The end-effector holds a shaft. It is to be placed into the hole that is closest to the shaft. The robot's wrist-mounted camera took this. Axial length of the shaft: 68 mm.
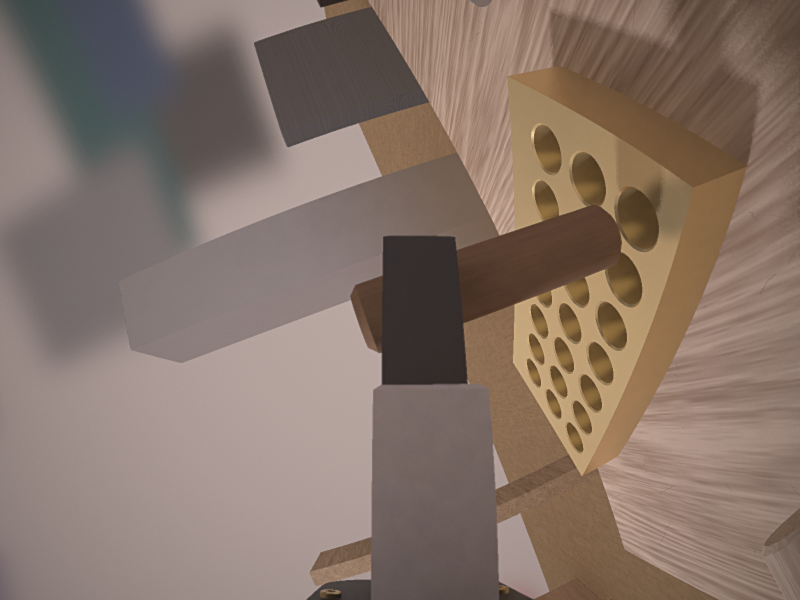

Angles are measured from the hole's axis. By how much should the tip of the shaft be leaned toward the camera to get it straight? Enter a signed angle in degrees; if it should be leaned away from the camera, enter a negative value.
-2°
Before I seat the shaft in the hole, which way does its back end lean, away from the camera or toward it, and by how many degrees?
Away from the camera, by 2 degrees.
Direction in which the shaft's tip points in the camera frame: [0.94, -0.33, 0.05]
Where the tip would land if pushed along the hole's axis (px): [634, 222]
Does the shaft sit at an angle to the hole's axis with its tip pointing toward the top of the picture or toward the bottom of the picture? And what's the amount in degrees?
1° down
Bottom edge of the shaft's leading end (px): [615, 256]
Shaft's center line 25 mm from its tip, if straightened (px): [528, 264]
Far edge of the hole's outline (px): [619, 226]
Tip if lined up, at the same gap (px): [607, 230]
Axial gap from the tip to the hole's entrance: 10.4 mm
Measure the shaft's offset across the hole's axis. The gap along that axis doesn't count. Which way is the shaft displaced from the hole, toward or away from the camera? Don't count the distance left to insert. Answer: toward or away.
away
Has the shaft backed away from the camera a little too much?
Yes
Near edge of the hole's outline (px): [653, 212]
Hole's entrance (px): [635, 219]
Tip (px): [607, 233]
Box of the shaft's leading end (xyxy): [593, 210, 621, 257]
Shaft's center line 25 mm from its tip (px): [526, 262]
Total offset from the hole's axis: 1.1 mm
